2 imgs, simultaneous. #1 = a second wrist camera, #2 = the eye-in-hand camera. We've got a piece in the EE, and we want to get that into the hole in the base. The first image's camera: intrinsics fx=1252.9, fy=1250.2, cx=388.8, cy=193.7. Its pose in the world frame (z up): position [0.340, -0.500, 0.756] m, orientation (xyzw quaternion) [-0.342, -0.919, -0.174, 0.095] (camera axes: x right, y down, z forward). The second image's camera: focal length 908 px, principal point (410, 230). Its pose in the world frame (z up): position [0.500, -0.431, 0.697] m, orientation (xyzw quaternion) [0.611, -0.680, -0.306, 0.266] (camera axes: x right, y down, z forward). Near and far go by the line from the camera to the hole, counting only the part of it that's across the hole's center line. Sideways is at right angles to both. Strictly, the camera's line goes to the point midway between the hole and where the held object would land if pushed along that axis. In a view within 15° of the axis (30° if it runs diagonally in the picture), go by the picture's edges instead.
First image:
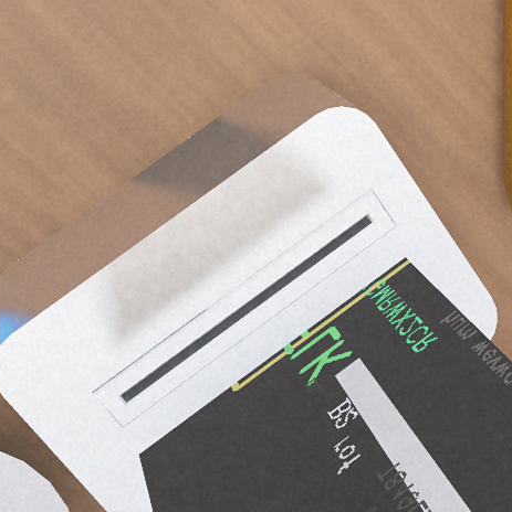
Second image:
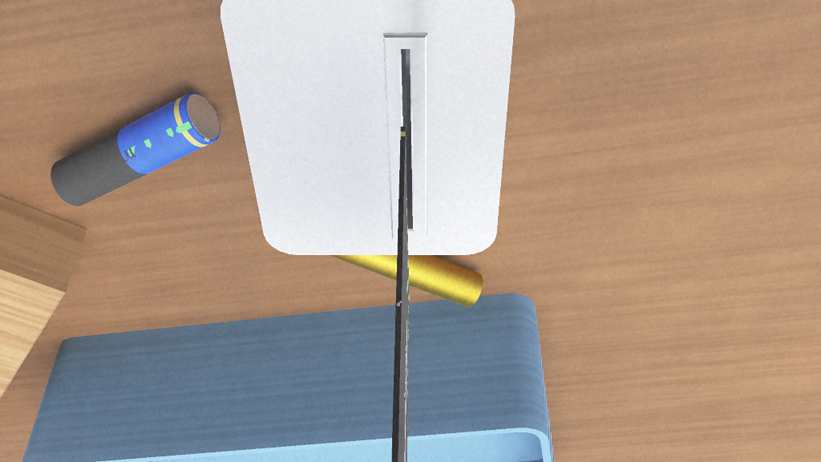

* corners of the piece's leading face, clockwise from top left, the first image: (145, 448), (398, 261), (401, 265), (148, 452)
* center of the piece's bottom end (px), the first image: (274, 356)
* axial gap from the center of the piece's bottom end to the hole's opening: 22.7 mm
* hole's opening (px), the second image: (407, 149)
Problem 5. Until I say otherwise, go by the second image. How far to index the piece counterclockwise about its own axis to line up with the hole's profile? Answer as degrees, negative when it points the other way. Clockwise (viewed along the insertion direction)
0
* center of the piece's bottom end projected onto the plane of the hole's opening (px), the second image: (407, 149)
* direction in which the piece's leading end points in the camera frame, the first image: [-0.29, -0.25, 0.92]
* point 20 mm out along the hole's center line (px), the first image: (271, 349)
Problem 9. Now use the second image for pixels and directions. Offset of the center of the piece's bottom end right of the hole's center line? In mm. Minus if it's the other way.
-0.1
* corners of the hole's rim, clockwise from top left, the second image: (400, 52), (409, 52), (412, 228), (405, 228)
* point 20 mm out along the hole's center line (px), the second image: (406, 213)
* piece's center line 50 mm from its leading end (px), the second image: (401, 433)
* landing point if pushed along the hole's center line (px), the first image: (248, 309)
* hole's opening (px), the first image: (248, 308)
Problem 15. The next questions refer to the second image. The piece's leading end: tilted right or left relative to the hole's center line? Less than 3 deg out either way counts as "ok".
ok
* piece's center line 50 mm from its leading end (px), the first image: (356, 501)
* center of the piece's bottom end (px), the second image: (405, 222)
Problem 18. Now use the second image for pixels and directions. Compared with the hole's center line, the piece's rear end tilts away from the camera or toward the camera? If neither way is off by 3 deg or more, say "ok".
ok
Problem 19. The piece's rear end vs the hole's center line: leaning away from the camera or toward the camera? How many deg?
0 deg
